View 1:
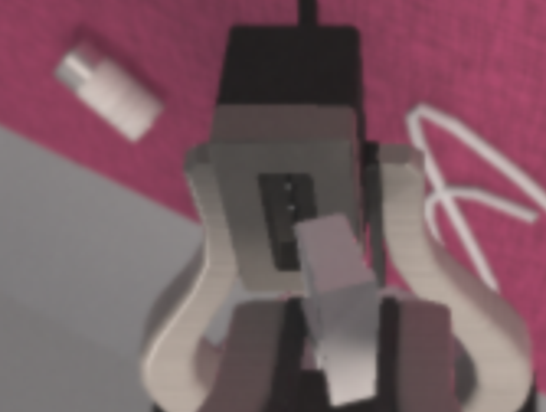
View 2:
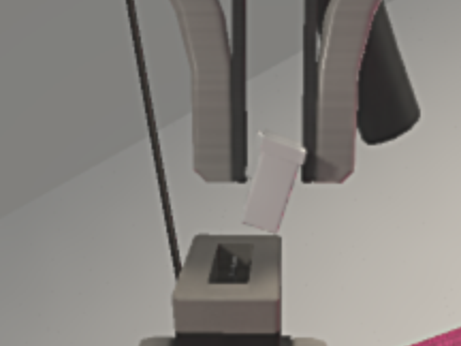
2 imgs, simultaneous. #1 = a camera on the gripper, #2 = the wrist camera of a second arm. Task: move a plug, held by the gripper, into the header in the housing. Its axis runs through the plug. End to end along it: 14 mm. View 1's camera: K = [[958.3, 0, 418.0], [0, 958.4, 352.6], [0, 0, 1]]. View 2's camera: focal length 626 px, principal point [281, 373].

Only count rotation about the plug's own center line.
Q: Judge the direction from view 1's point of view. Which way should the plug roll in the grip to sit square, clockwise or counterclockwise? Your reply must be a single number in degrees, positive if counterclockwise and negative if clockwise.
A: -1.2
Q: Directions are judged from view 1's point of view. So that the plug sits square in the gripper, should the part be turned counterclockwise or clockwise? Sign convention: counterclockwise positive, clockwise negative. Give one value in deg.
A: -1.2
